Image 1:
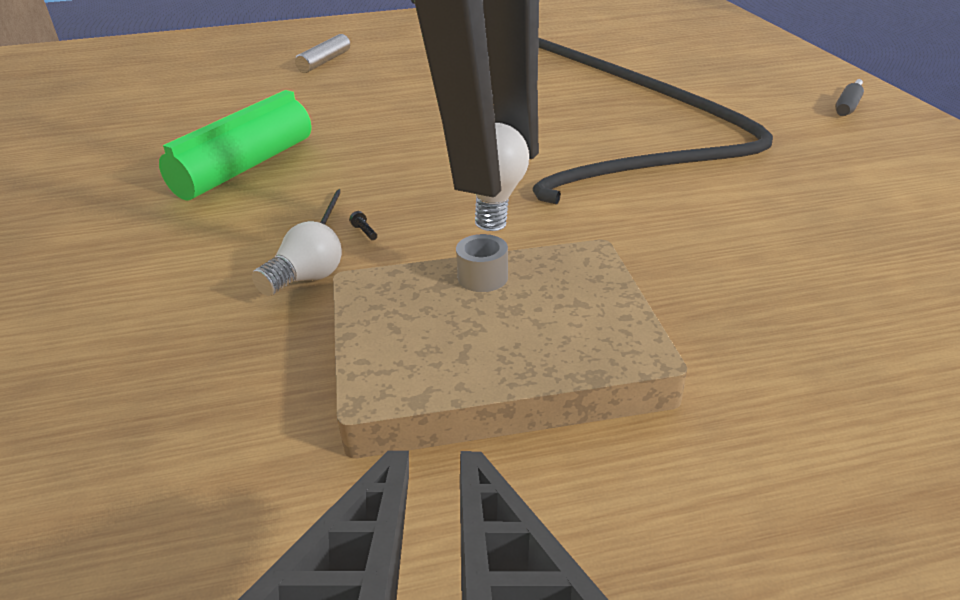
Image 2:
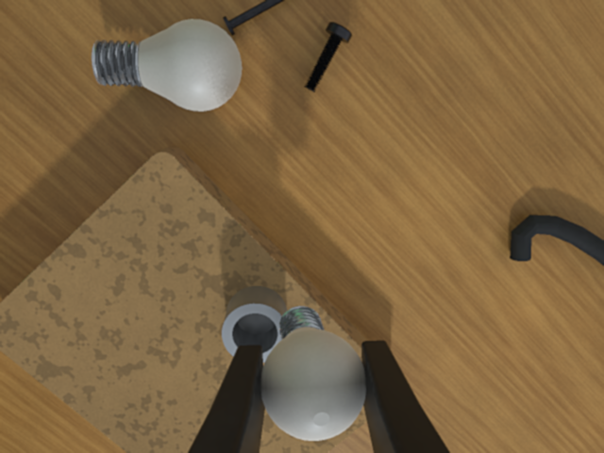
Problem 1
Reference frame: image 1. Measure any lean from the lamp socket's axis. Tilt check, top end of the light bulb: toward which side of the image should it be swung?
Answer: Left
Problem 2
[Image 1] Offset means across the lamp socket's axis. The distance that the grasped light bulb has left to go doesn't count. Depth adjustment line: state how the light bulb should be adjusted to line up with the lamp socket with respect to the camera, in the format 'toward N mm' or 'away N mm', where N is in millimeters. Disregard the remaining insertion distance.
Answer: toward 12.7 mm
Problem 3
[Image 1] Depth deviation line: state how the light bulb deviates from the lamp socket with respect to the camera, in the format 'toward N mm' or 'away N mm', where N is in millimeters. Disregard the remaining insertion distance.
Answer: away 12.7 mm
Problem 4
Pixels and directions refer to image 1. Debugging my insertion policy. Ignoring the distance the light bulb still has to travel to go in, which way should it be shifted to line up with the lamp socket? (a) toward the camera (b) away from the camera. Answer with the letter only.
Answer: a
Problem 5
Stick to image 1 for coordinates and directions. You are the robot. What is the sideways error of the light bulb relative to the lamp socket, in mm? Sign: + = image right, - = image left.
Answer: +3.4 mm
